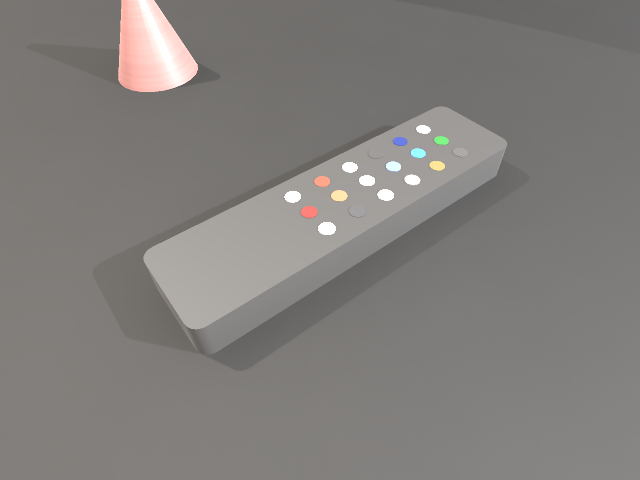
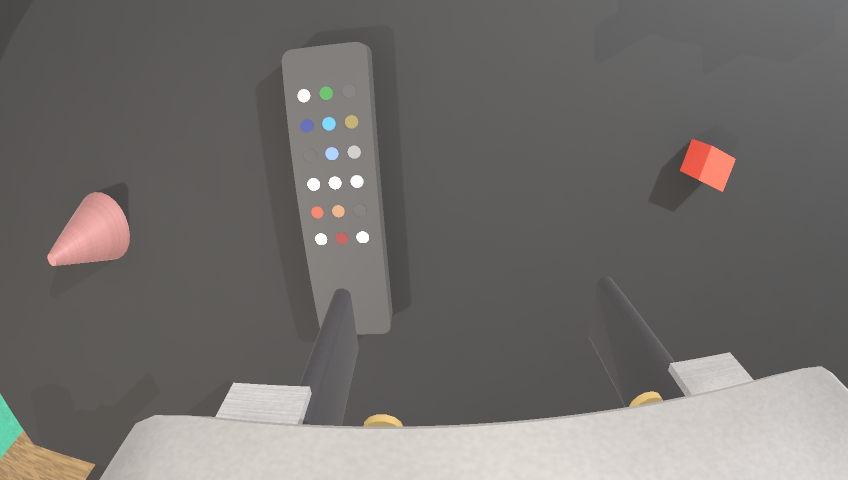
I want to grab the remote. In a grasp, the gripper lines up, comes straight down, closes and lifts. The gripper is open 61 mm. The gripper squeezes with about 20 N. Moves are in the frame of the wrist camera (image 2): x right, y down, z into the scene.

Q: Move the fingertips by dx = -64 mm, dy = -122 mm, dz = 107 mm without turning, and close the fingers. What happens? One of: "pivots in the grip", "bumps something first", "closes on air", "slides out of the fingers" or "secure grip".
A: secure grip
